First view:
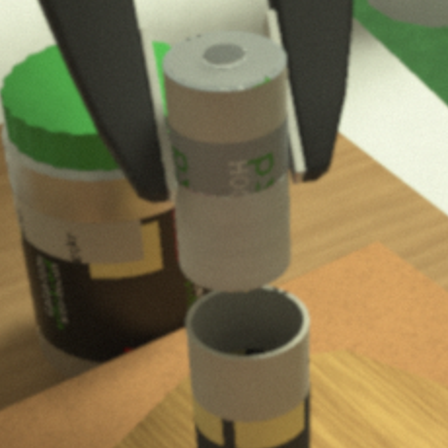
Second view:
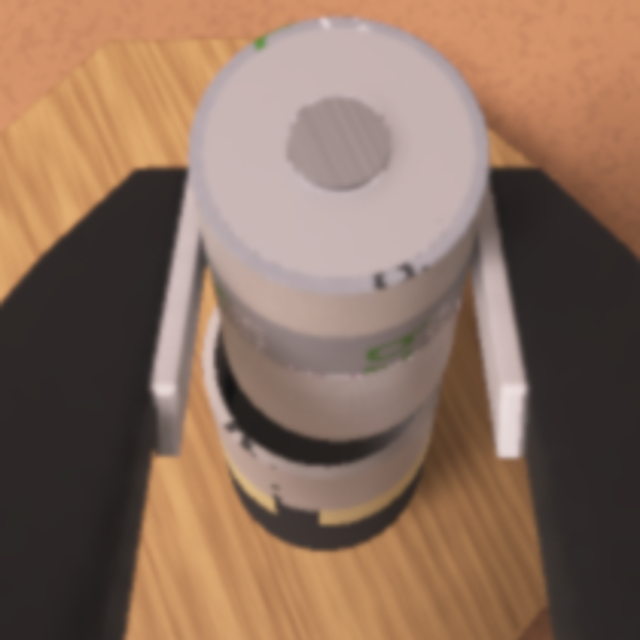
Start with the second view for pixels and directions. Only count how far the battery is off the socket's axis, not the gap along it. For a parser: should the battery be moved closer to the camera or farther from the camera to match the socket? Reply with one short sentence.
It should be moved farther from the camera.
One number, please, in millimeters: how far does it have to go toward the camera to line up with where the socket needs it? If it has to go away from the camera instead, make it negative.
-1.6 mm
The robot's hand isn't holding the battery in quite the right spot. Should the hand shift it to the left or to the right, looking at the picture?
It should shift it to the left.
